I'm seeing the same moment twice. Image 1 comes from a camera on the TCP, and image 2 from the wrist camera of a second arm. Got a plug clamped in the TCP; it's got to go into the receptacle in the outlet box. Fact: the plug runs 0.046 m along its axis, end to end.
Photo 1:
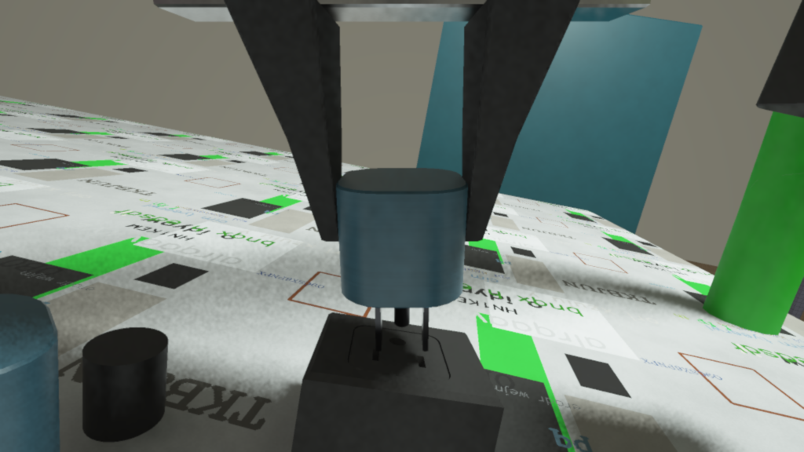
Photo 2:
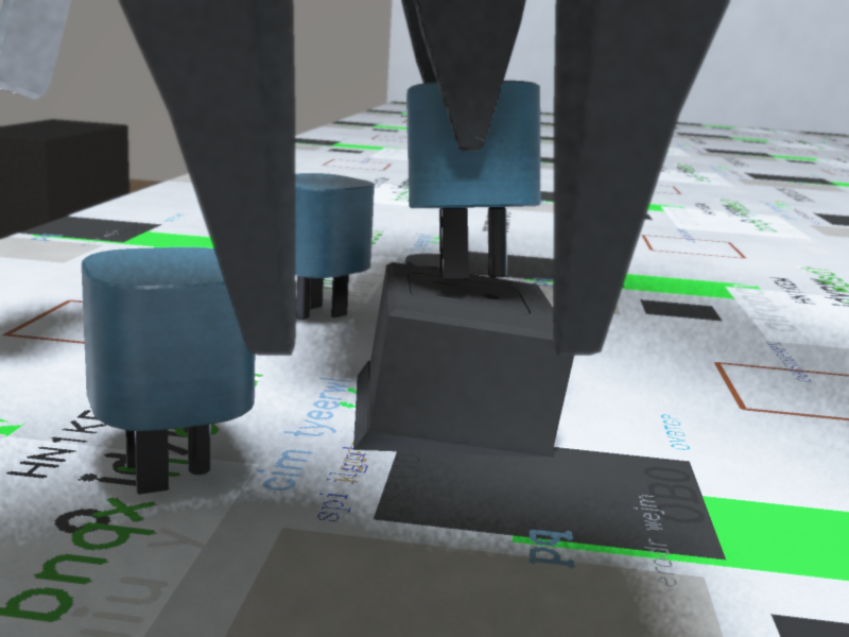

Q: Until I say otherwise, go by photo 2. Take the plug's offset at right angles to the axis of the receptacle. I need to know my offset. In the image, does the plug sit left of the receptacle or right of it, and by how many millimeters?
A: Right of it, 1.0 mm
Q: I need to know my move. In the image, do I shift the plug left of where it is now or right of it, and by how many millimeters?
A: Left of it, 1.0 mm
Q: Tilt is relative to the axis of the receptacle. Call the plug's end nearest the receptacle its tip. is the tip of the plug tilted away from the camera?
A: no
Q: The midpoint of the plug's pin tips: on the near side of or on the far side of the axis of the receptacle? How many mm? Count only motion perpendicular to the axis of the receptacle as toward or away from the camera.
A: 0.2 mm to the near side
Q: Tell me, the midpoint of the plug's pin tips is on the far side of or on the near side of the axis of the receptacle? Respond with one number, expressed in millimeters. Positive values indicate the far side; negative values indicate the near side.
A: -0.2
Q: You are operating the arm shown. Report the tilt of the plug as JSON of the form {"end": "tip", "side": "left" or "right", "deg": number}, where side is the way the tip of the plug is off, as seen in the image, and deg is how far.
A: {"end": "tip", "side": "right", "deg": 11.5}
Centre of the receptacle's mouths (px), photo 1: (398, 350)
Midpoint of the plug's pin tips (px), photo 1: (402, 334)
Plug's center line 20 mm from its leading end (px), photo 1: (402, 271)
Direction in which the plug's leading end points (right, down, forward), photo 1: [0.00, 0.95, 0.30]
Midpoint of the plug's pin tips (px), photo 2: (474, 277)
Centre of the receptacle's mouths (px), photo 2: (467, 293)
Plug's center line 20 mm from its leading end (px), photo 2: (473, 197)
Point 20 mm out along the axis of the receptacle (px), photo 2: (482, 215)
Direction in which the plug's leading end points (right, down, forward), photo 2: [0.02, 0.99, 0.11]
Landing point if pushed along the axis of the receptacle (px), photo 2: (471, 294)
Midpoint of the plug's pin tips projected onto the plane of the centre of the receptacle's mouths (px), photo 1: (399, 348)
